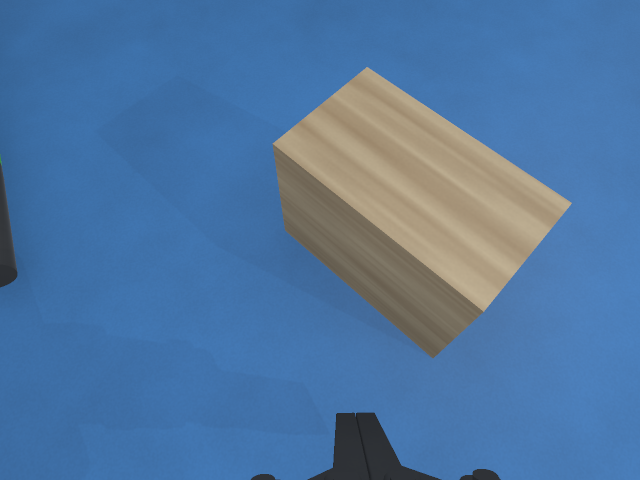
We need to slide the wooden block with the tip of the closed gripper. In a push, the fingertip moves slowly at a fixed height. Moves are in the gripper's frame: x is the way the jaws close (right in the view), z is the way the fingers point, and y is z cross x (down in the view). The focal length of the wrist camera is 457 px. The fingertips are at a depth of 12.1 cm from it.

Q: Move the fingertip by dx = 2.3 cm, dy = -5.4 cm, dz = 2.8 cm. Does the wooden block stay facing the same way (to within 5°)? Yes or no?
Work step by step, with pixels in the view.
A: The push goes from (355, 434) to (417, 229).
In the view, it goes mostly up.
The center of mass is at (401, 219). Projected to the push's height, it's at (394, 238).
The push's line passes right of the center of mass.
Pushing up, right of the center of mass, turns it counterclockwise.
Answer: No
